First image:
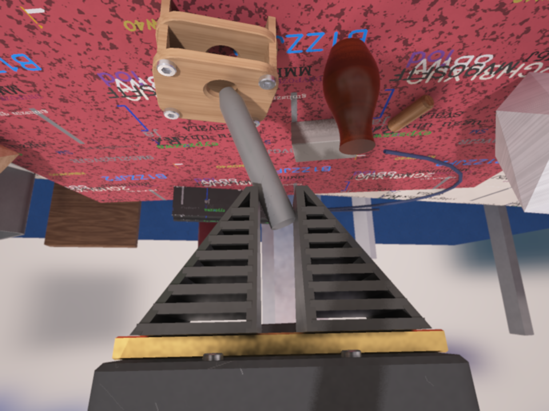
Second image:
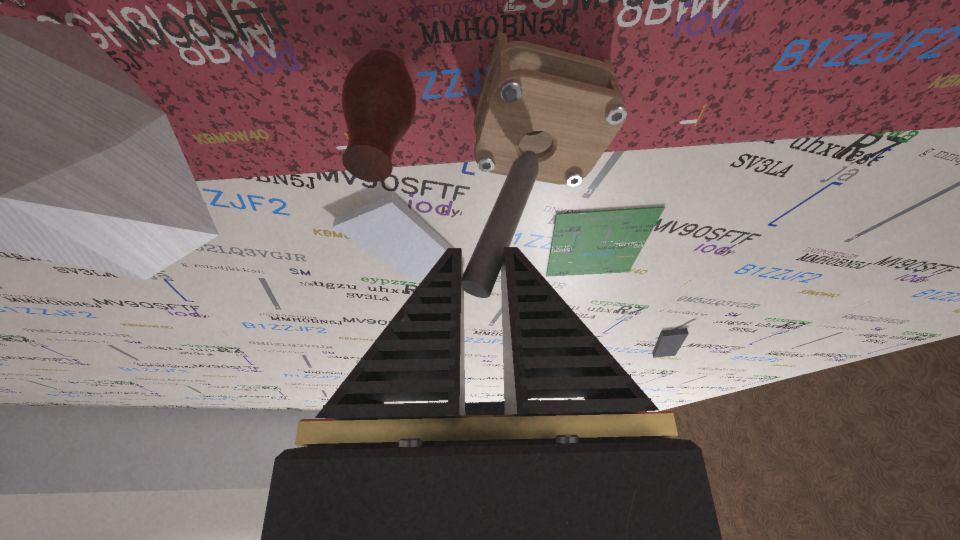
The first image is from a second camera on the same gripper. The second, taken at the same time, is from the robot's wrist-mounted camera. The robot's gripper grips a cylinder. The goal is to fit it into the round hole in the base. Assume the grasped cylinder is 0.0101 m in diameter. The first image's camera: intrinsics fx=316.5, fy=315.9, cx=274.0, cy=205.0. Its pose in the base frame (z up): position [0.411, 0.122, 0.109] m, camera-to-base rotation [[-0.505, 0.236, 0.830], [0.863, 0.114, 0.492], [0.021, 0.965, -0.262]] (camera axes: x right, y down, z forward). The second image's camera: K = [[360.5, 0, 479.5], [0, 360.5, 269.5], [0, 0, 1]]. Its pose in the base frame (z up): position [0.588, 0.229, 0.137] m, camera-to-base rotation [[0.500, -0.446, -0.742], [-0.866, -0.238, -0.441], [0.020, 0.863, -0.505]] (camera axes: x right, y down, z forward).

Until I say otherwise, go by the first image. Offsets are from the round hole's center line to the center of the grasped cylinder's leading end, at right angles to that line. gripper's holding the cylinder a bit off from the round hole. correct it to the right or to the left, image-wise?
to the left

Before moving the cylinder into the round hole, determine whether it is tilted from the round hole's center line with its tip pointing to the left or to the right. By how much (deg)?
21° left

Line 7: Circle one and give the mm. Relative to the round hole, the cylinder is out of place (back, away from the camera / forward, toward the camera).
Forward, toward the camera, 3.0 mm

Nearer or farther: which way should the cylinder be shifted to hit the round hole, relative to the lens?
Farther

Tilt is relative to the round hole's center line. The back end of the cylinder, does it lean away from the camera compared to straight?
No

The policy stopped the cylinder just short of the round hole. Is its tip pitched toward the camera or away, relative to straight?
Its tip is pitched away from the camera.
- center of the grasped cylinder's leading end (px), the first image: (226, 92)
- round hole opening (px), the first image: (222, 91)
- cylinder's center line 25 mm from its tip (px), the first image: (249, 144)
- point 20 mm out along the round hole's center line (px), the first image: (221, 135)
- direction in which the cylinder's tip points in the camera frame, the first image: [-0.39, -0.88, 0.27]
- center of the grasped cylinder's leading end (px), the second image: (530, 157)
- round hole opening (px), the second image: (536, 147)
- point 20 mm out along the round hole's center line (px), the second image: (542, 187)
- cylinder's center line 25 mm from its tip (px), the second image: (509, 206)
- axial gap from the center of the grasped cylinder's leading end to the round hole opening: 2.3 mm
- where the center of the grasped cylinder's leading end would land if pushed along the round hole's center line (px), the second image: (529, 153)
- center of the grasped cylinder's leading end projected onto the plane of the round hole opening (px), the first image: (226, 87)
